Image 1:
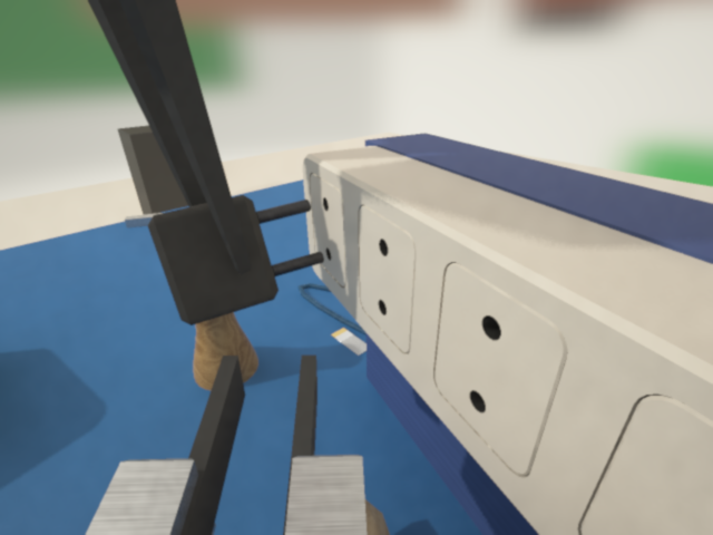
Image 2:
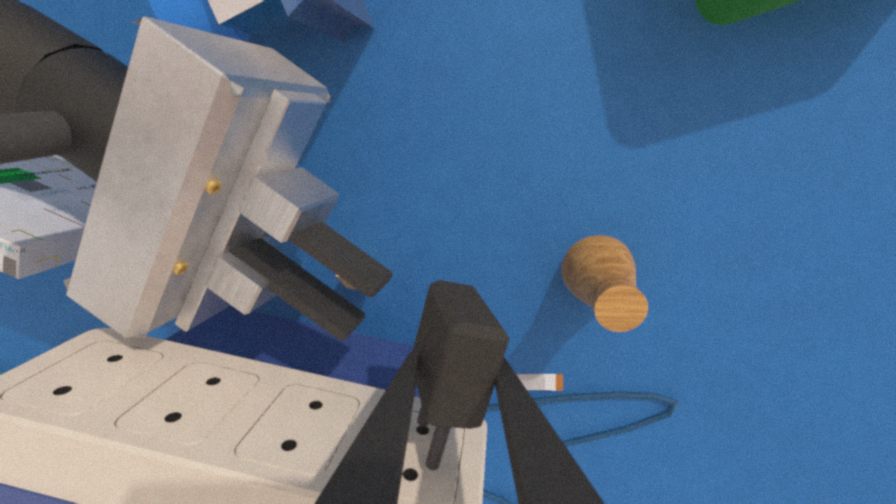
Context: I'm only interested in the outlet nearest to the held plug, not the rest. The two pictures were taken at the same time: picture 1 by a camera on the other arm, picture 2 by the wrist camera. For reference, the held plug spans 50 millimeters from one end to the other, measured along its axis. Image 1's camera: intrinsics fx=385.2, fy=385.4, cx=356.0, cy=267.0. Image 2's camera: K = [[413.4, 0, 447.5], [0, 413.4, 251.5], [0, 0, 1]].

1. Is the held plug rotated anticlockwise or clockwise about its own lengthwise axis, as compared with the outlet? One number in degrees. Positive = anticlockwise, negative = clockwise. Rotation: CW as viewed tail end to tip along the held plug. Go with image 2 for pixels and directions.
+19

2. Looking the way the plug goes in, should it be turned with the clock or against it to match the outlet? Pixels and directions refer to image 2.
With it

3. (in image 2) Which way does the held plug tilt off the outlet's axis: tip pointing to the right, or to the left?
left

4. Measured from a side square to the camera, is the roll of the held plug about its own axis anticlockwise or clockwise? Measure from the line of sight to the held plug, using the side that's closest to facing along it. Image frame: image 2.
anticlockwise

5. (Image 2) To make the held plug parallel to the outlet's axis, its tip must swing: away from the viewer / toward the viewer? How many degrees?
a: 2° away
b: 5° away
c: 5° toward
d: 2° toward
b

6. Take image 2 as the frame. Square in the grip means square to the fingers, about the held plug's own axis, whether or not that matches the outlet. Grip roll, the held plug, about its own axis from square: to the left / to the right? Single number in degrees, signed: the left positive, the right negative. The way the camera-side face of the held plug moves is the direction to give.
-13

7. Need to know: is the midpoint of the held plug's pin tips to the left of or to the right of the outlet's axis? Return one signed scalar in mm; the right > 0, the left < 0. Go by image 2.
+2.7

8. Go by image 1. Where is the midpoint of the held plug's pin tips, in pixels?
(316, 231)

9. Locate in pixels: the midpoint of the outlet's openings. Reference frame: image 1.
(327, 230)

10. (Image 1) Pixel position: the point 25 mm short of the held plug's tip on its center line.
(246, 250)

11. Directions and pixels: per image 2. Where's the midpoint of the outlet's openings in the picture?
(416, 450)

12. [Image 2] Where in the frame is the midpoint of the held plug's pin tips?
(426, 443)

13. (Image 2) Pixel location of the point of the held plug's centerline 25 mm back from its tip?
(446, 376)

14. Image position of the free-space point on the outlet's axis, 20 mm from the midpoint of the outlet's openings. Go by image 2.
(425, 400)

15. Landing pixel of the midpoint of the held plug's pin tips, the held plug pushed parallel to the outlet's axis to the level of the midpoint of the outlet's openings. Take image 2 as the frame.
(425, 450)

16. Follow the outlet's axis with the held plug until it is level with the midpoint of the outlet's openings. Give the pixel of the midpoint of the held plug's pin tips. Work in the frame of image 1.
(324, 229)

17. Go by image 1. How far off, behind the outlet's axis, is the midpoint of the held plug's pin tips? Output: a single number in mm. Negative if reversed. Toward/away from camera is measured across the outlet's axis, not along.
+2.8

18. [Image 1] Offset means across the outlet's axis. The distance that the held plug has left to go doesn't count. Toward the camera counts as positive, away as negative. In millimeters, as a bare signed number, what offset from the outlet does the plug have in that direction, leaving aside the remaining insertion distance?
-2.8
